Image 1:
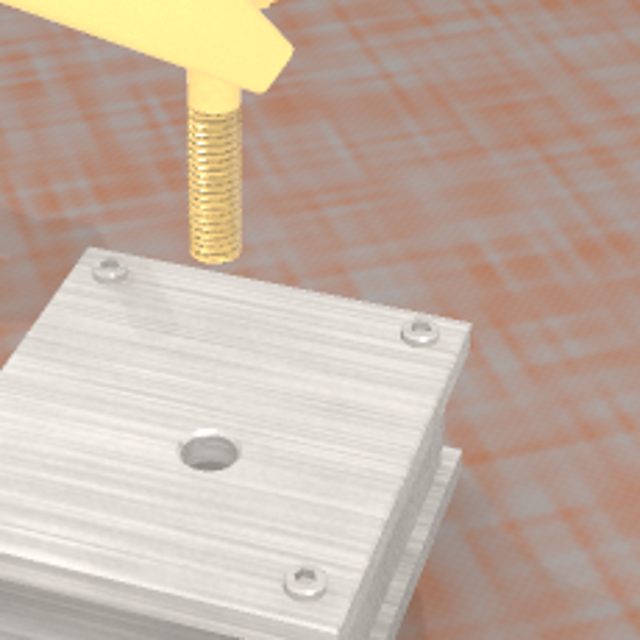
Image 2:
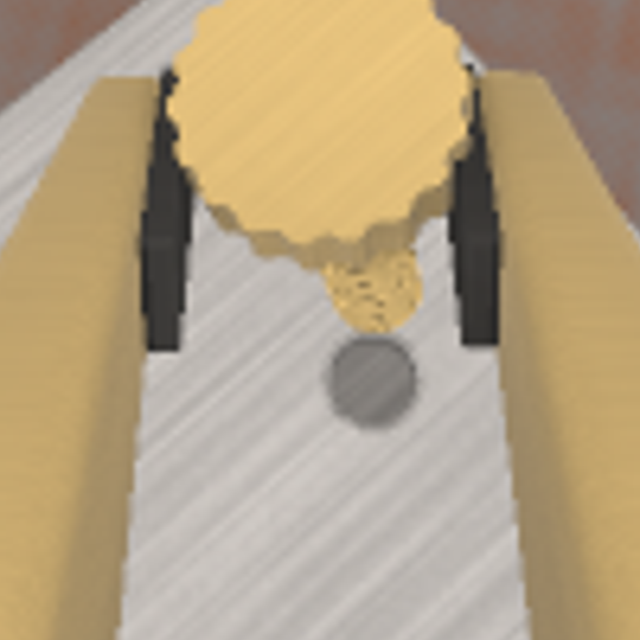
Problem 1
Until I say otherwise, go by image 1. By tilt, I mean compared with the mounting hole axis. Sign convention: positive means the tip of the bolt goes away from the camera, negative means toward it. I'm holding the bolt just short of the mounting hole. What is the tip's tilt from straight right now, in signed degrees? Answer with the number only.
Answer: -7
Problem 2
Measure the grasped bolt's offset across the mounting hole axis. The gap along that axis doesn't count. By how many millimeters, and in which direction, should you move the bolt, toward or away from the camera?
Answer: 1.0 mm toward the camera
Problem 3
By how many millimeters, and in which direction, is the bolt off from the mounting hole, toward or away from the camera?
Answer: 1.0 mm away from the camera
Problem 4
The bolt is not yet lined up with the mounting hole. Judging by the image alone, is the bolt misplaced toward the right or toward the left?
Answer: Toward the right
